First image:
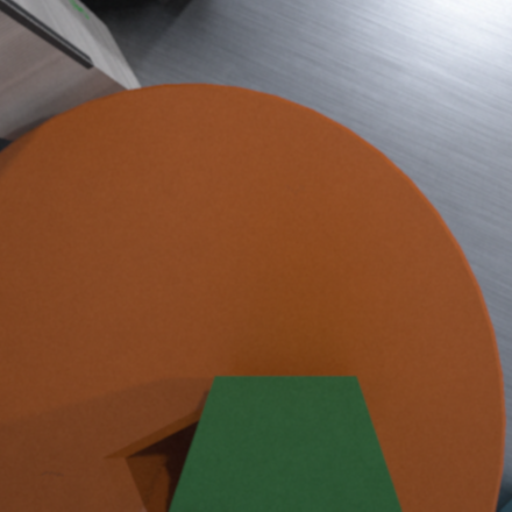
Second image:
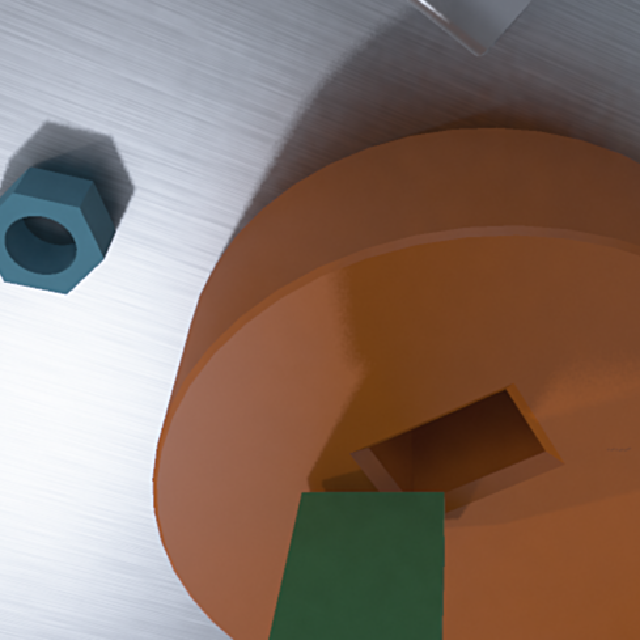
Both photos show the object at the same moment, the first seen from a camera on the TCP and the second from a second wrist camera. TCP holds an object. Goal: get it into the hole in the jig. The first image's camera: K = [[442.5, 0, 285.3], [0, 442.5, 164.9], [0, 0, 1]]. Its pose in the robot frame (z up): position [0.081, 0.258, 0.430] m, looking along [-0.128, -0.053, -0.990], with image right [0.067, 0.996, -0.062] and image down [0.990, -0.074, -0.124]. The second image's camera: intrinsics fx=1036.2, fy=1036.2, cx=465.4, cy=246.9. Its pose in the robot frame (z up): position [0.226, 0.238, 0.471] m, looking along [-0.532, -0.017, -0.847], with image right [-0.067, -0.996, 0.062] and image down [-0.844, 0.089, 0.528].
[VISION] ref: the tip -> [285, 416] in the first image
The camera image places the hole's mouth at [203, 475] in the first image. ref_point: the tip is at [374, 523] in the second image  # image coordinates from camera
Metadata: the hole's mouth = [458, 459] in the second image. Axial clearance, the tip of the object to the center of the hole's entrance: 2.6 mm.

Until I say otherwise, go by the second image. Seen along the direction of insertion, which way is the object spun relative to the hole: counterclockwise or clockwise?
It's spun clockwise.
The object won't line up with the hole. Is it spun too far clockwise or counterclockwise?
It's spun 27.0° too far clockwise.
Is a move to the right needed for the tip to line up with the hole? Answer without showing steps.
Yes
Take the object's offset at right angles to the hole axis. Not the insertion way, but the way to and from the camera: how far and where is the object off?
10.0 mm too far from the camera
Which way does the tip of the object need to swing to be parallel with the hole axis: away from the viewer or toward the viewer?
Toward
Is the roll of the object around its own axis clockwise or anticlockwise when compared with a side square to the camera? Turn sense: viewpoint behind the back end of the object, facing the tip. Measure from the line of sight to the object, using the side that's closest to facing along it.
Anticlockwise
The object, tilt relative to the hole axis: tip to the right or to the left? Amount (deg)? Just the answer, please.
3.6° right
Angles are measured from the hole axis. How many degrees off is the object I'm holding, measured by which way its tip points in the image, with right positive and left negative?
3.6°
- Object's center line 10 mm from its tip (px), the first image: [285, 461]
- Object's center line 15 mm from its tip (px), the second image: [365, 596]
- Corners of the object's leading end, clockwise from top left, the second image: [301, 490], [444, 490], [444, 556], [307, 556]
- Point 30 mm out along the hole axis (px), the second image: [472, 630]
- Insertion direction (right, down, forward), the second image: [-0.06, -0.53, 0.85]
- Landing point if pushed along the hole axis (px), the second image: [374, 511]
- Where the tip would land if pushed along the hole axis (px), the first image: [286, 409]
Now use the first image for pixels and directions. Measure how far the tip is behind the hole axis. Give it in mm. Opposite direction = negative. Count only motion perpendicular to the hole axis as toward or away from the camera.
-13.3
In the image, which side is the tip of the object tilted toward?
Left
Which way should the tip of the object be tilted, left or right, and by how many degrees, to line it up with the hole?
Right, 5.5 degrees
